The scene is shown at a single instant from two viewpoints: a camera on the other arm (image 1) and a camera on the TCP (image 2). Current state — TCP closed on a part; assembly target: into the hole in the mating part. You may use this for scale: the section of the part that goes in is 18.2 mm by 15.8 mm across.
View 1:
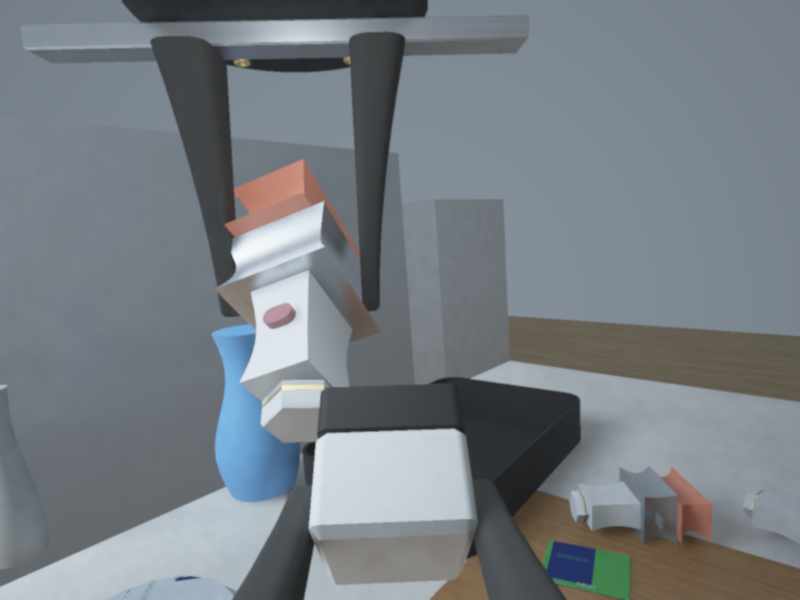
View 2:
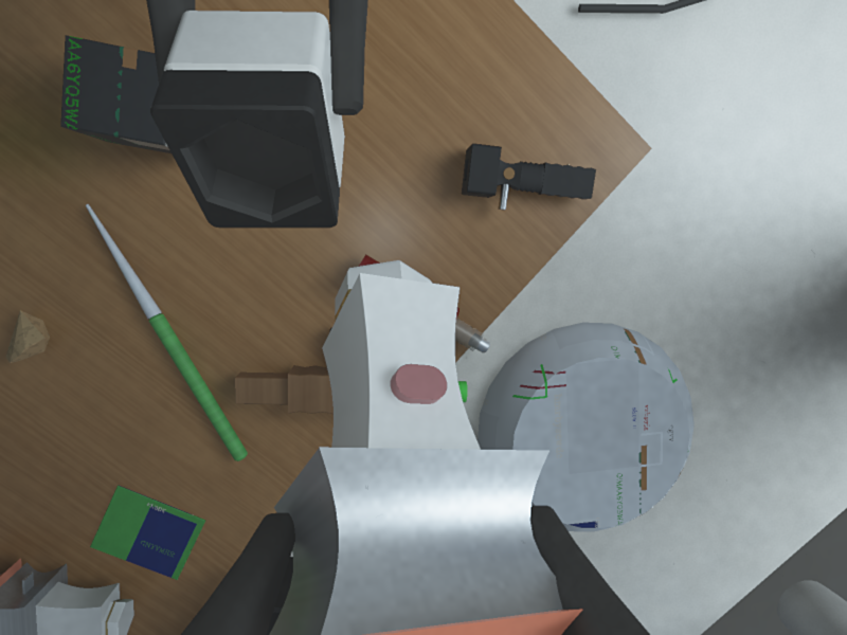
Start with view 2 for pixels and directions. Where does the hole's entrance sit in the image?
(255, 176)
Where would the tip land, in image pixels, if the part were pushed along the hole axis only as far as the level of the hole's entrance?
(384, 242)
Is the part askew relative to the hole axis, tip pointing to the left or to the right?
Left
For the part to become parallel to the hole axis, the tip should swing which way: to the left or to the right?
Right
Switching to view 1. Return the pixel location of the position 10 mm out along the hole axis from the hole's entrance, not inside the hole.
(389, 379)
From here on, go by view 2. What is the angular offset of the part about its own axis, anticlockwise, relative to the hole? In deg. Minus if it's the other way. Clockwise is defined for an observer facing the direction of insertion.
-21
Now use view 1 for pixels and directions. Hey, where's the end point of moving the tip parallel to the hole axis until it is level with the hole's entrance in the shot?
(297, 468)
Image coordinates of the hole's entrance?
(390, 424)
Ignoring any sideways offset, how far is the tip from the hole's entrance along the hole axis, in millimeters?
10 mm
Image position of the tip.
(302, 425)
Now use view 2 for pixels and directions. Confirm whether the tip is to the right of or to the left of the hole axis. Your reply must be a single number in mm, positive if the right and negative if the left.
+23
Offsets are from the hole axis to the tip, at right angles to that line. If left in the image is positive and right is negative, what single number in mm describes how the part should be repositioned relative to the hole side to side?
+23 mm
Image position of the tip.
(383, 287)
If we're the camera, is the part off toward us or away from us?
away from us
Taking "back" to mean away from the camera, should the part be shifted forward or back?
forward
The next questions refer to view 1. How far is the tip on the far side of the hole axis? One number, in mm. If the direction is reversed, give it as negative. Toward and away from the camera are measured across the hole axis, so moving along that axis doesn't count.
+19
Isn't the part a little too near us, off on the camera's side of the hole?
No
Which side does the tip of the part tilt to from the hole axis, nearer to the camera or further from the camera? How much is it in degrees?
1° nearer
